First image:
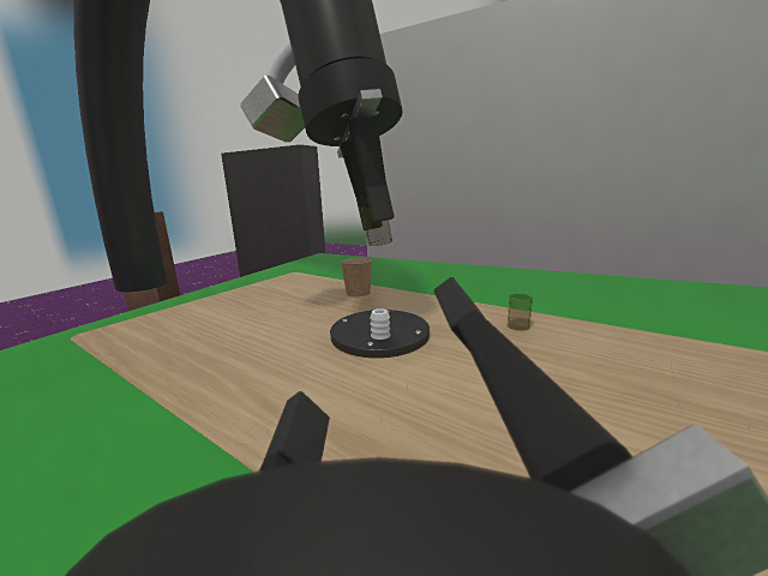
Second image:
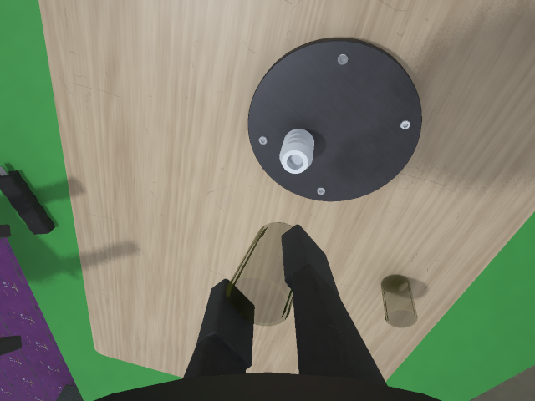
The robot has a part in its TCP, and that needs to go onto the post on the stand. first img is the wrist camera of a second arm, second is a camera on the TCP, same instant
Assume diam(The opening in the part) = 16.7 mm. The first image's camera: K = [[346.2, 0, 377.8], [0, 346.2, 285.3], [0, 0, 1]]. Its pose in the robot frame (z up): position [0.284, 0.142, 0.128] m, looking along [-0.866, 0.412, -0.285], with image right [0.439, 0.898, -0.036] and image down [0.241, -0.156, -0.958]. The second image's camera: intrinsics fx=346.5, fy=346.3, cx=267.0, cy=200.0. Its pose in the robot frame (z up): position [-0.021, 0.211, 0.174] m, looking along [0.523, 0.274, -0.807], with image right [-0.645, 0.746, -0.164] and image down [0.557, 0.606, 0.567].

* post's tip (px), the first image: (379, 311)
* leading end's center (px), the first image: (380, 242)
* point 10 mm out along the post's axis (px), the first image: (379, 299)
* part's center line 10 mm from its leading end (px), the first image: (378, 229)
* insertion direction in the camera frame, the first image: [0.04, 0.96, 0.28]
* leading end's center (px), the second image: (281, 245)
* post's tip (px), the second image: (294, 162)
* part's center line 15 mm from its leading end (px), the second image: (270, 271)
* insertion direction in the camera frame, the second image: [0.16, -0.57, 0.81]
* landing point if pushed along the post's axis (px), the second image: (296, 166)
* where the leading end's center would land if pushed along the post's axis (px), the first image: (383, 311)

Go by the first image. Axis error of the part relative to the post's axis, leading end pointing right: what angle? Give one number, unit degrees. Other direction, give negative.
9

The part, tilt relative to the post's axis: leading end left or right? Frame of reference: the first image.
right

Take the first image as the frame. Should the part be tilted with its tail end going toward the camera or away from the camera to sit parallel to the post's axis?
away

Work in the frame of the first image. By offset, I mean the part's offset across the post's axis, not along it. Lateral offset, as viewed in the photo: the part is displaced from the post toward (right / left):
Right

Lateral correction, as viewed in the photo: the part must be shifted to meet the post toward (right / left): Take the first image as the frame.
Left

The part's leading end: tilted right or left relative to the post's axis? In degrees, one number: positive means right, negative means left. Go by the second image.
7
